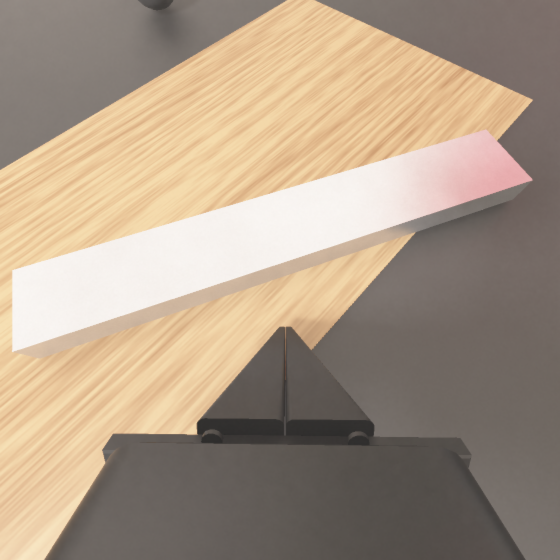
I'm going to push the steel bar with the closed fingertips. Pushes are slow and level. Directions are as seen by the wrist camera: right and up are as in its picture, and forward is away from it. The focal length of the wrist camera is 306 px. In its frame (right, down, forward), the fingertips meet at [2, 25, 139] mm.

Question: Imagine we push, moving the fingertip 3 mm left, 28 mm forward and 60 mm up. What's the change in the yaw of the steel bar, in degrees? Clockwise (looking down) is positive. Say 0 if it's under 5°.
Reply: 10
